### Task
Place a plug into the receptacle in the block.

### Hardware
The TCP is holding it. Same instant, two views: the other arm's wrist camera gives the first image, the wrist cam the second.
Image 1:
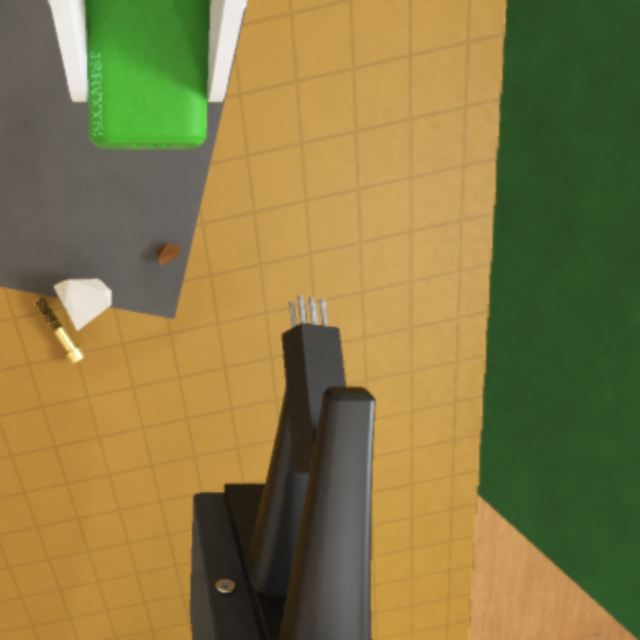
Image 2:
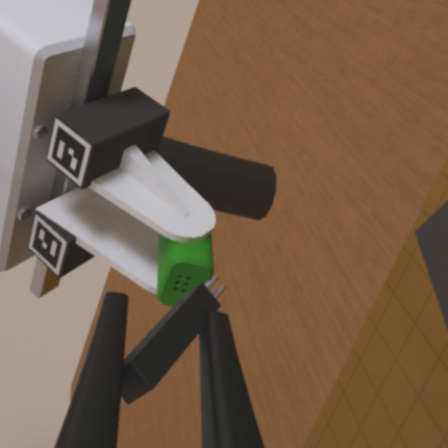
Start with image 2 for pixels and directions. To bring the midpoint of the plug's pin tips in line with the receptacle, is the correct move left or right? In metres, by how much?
Left, 0.0078 m
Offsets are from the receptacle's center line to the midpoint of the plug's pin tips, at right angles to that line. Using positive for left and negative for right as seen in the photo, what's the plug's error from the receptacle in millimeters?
-7.8 mm
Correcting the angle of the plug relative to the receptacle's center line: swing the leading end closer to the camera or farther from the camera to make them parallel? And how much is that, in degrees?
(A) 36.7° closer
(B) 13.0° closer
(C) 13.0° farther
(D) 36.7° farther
B
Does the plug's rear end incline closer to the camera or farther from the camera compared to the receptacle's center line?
Closer
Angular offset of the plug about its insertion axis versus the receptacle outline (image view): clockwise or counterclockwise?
clockwise
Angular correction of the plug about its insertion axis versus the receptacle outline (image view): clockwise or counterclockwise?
counterclockwise
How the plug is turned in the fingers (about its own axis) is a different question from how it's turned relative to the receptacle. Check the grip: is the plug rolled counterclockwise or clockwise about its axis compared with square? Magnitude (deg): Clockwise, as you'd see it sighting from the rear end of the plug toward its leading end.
Clockwise, 22.9°
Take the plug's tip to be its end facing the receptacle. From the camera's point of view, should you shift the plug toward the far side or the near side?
The far side
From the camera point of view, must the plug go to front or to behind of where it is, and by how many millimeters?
To behind, 28.6 mm
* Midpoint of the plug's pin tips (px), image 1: (306, 300)
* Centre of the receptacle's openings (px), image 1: (151, 145)
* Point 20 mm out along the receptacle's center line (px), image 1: (151, 262)
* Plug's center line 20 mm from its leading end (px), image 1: (317, 403)
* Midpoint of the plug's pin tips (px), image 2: (213, 286)
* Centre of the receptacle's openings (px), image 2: (182, 284)
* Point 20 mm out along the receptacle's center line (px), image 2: (182, 344)
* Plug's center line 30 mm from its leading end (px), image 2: (136, 375)
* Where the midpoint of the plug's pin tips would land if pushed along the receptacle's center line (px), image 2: (208, 205)
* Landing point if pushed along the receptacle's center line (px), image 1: (322, 144)
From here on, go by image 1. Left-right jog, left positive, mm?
29.5 mm
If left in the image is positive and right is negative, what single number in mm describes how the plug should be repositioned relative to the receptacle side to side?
+29.5 mm
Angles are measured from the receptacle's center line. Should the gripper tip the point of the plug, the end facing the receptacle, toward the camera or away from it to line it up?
Toward the camera
